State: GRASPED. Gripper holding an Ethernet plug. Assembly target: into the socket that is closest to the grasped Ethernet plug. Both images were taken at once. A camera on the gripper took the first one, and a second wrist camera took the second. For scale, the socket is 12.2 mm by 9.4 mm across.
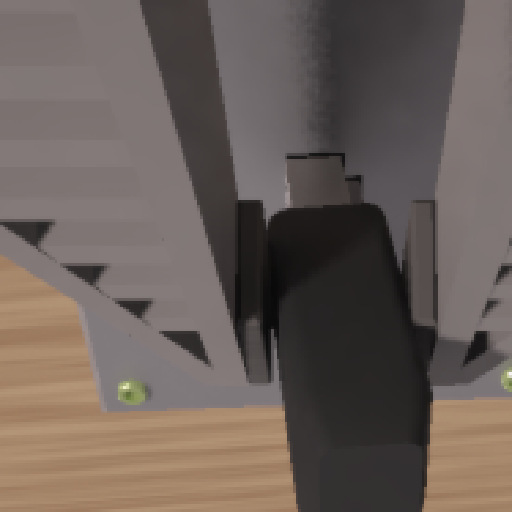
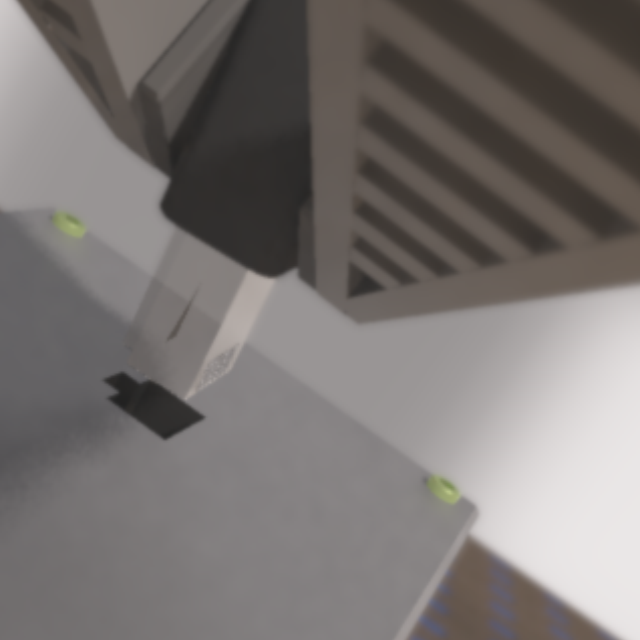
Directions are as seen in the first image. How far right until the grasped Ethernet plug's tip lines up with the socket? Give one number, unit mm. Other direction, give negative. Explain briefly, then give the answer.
Tip at [313, 201], socket at [316, 196]
Gap along the axis ≈ 6.0 mm
Pushed straight in, it lands at [311, 171]
Its miss has a component of 3.8 px left
Scale that way ≈ 8.01 px/mm
Offset = 3.8 / 8.01 = 0.5 mm
Answer: 0.5
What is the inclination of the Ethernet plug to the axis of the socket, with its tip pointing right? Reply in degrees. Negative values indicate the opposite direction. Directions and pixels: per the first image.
-4
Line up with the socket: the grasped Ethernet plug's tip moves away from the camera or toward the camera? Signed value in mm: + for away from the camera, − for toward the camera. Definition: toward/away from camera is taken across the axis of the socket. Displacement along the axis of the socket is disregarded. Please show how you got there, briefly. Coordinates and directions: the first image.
The first image: tip at [313, 201], socket at [316, 196]
The second image: tip at [179, 369], socket at [158, 408]
Let g be the gap along the axis, d the offset away from the first image's camera, and s the offset to the right in the first image
s ≈ -0.5 mm
In the first image it looks 0.6 mm out along the axis: 0.59 g + 0.81 d = 0.6
In the second image it looks 4.3 mm out along the axis: 0.94 g + 0.34 d + 0.06 s = 4.3
Solving: g = 5.9 mm, d = -3.5 mm
Answer: 3.5
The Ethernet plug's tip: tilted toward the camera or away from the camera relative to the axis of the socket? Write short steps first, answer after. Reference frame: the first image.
If it were straight, the Ethernet plug would be seen about 36° from end-on
It's seen about 31° from end-on
Its tail end leans 36 - 31 = 5° toward the camera, so its tip points away from the camera
Answer: Away
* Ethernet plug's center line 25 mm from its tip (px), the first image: [337, 325]
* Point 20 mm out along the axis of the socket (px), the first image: [323, 302]
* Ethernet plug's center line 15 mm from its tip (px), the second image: [243, 234]
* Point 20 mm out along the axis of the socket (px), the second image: [259, 241]
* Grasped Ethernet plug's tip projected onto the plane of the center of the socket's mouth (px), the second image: [149, 418]
